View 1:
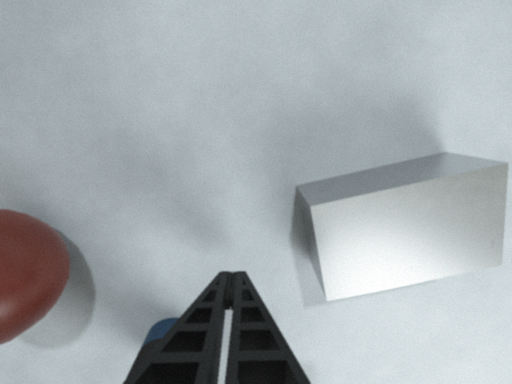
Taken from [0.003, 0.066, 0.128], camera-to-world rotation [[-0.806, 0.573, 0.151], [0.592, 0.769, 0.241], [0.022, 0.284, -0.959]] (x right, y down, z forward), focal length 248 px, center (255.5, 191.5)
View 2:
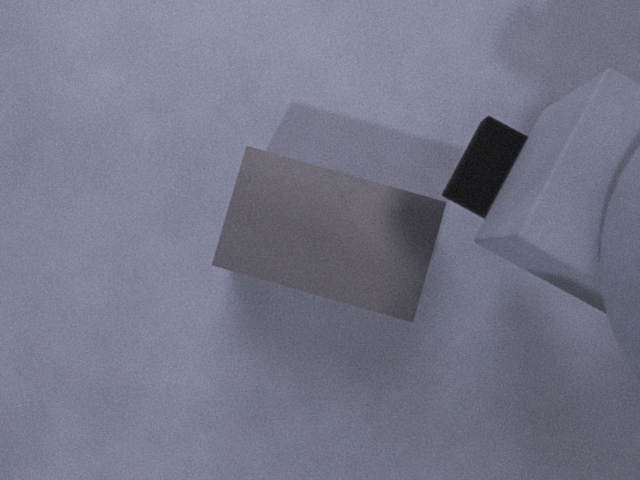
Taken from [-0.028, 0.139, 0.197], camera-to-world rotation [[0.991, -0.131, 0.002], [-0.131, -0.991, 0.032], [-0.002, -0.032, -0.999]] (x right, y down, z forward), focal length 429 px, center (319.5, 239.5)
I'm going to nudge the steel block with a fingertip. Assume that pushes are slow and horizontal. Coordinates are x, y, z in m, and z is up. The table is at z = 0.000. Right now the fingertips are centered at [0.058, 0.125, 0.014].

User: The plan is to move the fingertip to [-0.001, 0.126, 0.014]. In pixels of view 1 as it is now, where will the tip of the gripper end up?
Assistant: [329, 215]

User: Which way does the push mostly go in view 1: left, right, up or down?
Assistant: right

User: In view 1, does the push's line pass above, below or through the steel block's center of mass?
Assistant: Above it

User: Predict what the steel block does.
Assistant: It slides, and turns clockwise by about 15° (seen from above).
